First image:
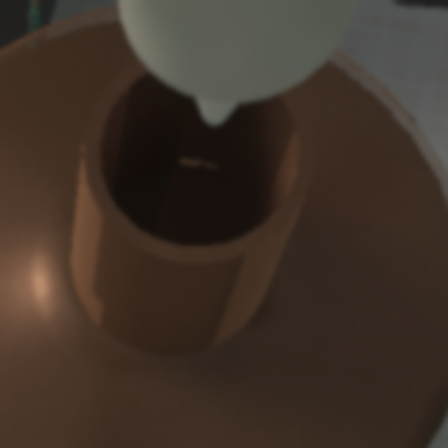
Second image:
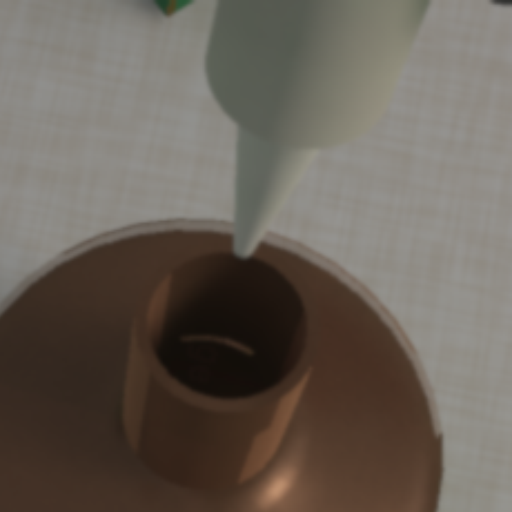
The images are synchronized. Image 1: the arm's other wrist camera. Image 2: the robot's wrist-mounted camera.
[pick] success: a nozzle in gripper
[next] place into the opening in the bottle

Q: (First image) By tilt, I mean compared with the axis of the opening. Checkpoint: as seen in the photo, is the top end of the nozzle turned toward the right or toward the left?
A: left
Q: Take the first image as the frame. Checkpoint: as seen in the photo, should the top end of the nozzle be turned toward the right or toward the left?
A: right
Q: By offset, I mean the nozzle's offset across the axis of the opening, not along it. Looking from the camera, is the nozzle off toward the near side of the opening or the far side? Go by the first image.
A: Near side
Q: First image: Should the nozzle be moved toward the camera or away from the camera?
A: away from the camera
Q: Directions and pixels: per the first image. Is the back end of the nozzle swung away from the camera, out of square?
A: No
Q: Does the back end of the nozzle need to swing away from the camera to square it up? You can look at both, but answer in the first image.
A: Yes
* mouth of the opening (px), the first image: (198, 151)
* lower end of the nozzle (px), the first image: (215, 112)
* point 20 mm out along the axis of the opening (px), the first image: (229, 29)
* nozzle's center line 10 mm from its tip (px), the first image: (223, 63)
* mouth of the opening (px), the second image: (227, 324)
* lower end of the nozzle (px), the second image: (242, 248)
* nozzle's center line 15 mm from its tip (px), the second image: (276, 142)
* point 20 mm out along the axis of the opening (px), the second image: (255, 223)
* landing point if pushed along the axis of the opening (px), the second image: (227, 305)
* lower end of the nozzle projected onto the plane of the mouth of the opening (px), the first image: (198, 176)
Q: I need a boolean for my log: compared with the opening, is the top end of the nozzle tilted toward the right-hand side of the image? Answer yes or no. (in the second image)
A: yes
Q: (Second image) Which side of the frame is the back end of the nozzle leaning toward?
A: Right
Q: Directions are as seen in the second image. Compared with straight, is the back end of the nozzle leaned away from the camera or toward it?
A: Away from the camera
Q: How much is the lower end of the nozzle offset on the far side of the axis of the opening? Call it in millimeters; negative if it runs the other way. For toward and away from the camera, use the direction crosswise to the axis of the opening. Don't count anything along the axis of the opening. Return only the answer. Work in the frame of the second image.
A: 2.0
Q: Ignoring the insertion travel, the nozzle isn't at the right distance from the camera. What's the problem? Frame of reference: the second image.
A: It's too far from the camera.
